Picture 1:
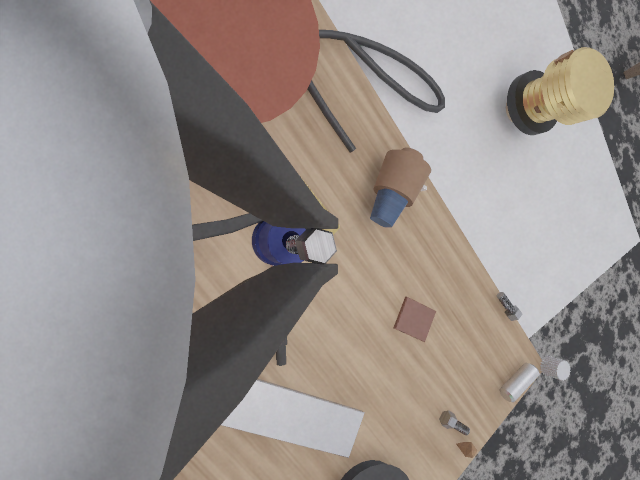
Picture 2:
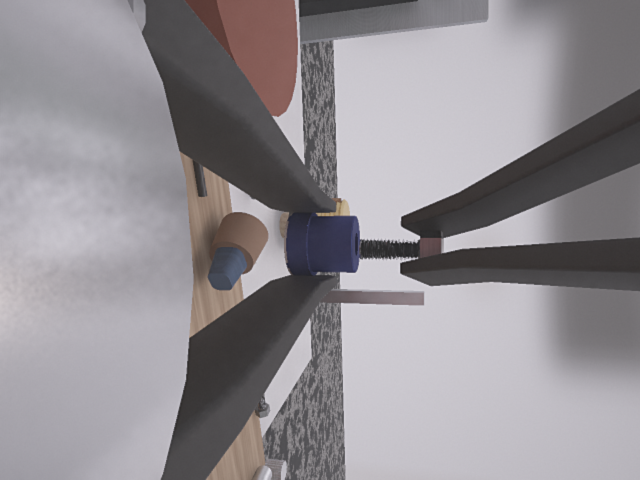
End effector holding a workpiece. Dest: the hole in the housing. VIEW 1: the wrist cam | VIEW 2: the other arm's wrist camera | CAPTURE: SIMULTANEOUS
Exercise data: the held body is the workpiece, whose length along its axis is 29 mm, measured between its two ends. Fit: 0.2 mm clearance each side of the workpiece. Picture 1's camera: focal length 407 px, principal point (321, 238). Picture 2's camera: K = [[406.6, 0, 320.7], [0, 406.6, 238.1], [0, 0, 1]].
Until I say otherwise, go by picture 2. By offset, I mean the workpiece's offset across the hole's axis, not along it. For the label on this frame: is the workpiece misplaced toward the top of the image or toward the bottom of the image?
Bottom
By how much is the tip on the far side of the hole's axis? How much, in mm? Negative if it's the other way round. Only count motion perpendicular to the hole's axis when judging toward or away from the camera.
0.1
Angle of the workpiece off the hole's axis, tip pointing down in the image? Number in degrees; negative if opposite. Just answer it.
-1
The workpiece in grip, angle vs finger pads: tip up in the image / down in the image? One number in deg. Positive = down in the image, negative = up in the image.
0
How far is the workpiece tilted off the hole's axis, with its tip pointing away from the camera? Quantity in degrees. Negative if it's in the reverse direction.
0
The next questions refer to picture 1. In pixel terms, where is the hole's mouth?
(291, 240)
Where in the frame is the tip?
(294, 244)
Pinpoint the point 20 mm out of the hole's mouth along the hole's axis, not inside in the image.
(307, 241)
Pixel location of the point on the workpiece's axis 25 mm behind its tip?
(316, 246)
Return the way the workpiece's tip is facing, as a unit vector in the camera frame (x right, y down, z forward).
[-0.39, -0.01, 0.92]
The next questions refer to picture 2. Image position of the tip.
(360, 249)
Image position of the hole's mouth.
(356, 244)
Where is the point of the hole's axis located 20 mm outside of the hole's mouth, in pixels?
(412, 244)
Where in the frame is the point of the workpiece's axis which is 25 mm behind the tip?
(430, 250)
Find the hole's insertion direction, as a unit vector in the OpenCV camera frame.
[-0.97, 0.00, 0.23]
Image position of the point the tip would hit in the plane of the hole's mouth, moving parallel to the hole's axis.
(356, 249)
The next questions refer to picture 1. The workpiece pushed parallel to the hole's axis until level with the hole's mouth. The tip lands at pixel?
(293, 244)
